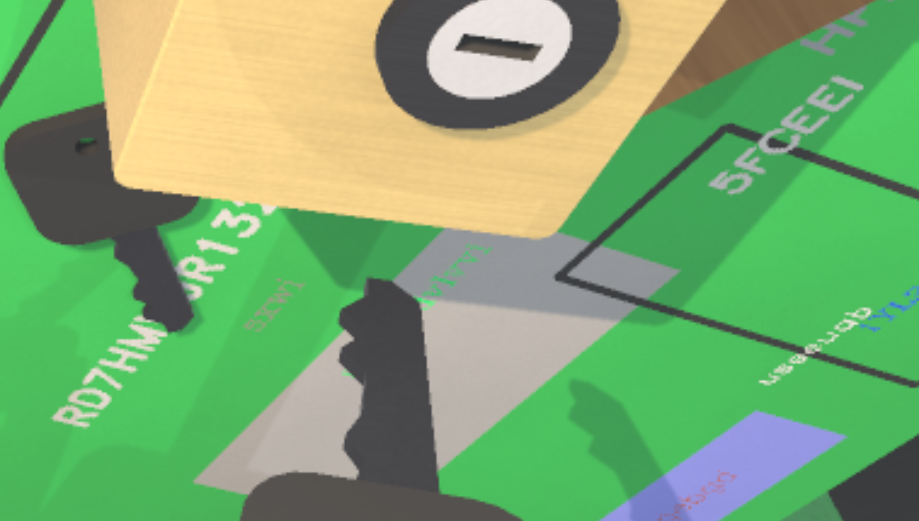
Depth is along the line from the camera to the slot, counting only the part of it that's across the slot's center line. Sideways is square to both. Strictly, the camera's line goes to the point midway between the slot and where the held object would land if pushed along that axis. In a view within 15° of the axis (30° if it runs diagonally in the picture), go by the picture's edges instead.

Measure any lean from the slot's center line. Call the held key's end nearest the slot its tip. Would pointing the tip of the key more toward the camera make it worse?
No

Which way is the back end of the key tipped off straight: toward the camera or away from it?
The back end is tipped toward the camera.

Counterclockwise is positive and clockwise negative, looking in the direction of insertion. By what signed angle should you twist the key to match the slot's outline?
-11.1°

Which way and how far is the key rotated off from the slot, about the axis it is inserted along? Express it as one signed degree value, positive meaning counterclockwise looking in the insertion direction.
+11.1°

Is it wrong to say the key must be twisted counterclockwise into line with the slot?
Yes

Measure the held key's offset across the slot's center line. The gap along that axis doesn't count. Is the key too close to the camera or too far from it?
Too far

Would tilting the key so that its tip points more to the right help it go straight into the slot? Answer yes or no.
no

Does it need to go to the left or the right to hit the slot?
right
